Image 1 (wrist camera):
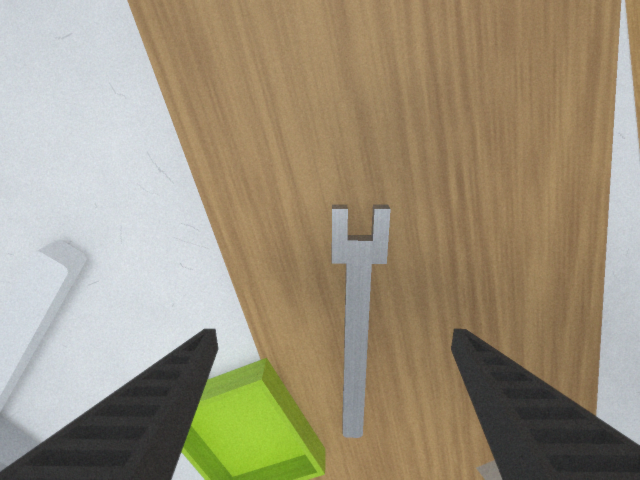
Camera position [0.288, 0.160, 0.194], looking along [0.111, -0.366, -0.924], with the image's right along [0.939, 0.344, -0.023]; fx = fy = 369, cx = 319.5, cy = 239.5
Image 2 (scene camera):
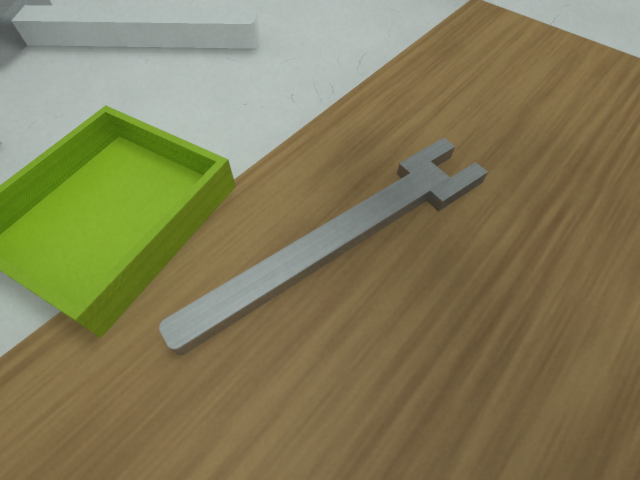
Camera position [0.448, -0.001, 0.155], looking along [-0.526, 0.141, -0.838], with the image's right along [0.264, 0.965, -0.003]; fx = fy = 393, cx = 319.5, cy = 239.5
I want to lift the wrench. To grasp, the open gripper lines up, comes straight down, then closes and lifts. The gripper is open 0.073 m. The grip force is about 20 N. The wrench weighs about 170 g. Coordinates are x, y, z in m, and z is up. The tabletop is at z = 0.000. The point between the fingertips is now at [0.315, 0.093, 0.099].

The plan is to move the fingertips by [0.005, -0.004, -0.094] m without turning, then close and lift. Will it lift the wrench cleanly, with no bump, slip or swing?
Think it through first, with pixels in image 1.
Open fingertips: [271, 241] and [404, 240]
Their height above the table: 0.005 m
Way in: clear.
The fingers overlap it by 0.003 m from their tips.
Width at the pads: 0.031 m
Once gripped, the pads press on it head-on.
Weight: about 170 g
Center of mass: [356, 324], 0.057 m horizontally from the middle of where it's gripped
The pads can hold that.
Answer: Yes.

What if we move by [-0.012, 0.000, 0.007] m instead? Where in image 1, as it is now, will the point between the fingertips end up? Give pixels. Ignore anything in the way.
[296, 341]

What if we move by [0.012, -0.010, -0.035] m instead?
[351, 311]

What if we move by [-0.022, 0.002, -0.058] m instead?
[288, 238]

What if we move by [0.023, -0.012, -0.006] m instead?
[383, 375]

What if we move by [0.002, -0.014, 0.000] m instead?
[325, 372]

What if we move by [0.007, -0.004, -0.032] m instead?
[344, 301]

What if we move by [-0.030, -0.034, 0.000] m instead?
[214, 389]

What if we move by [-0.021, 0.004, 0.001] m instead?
[272, 309]
